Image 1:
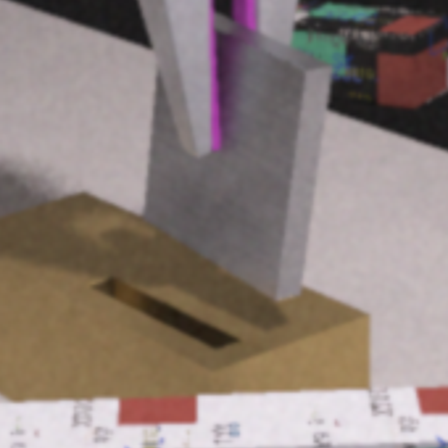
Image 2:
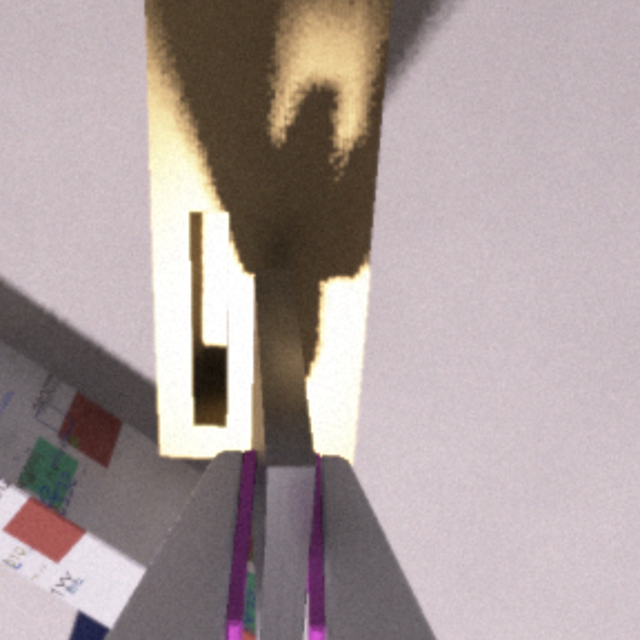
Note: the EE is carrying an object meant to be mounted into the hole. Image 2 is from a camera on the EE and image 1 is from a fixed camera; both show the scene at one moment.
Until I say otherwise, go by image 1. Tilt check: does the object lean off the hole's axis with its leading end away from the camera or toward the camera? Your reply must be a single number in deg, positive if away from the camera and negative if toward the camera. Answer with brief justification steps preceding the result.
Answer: If it were straight, the object would be seen about 68° from end-on
It's seen about 66° from end-on
Its back end leans 68 - 66 = 2° toward the camera, so its leading end points away from the camera
Answer: 2

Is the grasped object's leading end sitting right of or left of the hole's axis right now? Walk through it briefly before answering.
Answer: Leading end at (218, 255), hole at (162, 310)
Gap along the axis ≈ 10.8 mm
Pushed straight in, it lands at (220, 300)
Its miss has a component of 58.3 px right
Scale that way ≈ 4.55 px/mm
Offset = 58.3 / 4.55 = 12.8 mm
Answer: Right

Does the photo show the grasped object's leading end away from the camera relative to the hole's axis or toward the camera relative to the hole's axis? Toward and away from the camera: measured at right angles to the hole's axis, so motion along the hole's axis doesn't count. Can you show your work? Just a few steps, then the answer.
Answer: Image 1: leading end at (218, 255), hole at (162, 310)
Image 2: leading end at (268, 375), hole at (209, 326)
Let g be the gap along the axis, d the offset away from image 1's camera, and s the offset to the right in image 1
s ≈ 12.8 mm
In image 1 it looks 11.3 mm out along the axis: 0.92 g + 0.4 d - 0.01 s = 11.3
In image 2 it looks 6.9 mm out along the axis: 0.47 g - 0.8 d + 0.37 s = 6.9
Solving: g = 10.8 mm, d = 3.7 mm
Answer: Away

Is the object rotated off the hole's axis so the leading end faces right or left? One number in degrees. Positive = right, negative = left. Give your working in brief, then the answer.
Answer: Leading end at (218, 255)
50 mm back along its center line: (243, 36)
If it were straight, that would be at (209, 34)
The difference has a component of 33.7 px right
At about 4.9 px/mm, that's 33.7 / 4.9 = 6.9 mm
Its back end leans asin(6.9 / 50) = 8° that way, so its leading end points left
Answer: -8

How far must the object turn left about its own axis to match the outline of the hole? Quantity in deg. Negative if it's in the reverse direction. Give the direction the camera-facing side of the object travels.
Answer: 0
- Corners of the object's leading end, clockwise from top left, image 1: (143, 219), (166, 214), (300, 295), (275, 301)
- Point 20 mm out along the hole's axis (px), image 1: (157, 227)
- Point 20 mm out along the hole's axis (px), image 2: (198, 376)
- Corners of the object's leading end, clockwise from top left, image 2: (254, 268), (291, 267), (281, 466), (249, 466)
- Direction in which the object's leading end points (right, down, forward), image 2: [-0.01, -0.56, 0.83]
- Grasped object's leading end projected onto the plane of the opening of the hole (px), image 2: (270, 348)

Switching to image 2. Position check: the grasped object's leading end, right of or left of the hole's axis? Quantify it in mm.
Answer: Right, 13.0 mm

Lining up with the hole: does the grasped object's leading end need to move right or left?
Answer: Left

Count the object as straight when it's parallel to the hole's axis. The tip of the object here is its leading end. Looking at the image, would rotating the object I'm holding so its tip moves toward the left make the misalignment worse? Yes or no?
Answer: Yes

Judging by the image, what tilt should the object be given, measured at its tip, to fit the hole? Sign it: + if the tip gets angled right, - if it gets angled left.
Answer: 6°
